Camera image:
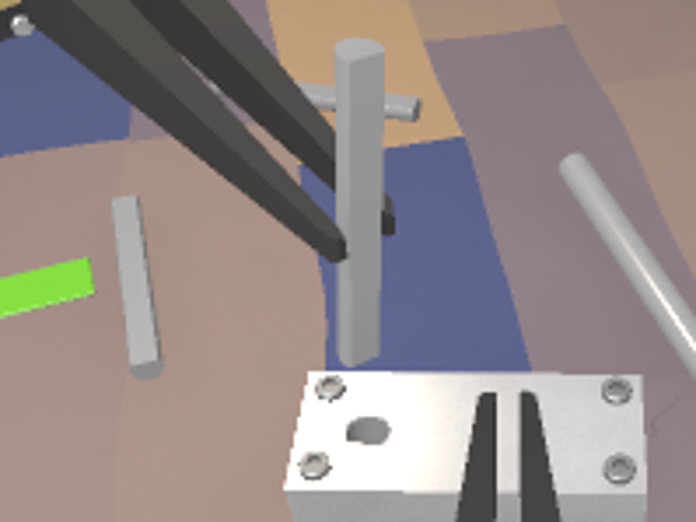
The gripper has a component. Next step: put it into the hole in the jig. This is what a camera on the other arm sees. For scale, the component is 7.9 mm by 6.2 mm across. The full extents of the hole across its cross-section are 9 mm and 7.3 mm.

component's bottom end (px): [358, 355]
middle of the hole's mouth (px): [367, 431]
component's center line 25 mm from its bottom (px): [359, 256]
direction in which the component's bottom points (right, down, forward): [-0.11, 0.73, 0.68]
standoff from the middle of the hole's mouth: 0.0222 m
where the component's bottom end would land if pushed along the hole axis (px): [371, 426]
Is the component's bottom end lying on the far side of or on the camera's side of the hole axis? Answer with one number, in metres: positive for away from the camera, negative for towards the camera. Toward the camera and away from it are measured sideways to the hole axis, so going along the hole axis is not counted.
+0.0013
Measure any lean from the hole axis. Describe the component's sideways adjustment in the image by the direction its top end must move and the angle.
Left, 8°
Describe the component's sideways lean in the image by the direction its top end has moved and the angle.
Right, 8°
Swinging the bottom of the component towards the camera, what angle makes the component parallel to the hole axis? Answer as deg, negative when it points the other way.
-2
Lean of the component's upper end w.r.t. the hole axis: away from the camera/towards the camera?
away
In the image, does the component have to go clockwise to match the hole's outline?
Yes.
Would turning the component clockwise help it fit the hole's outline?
Yes.
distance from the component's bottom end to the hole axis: 0.0017 m
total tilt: 8°
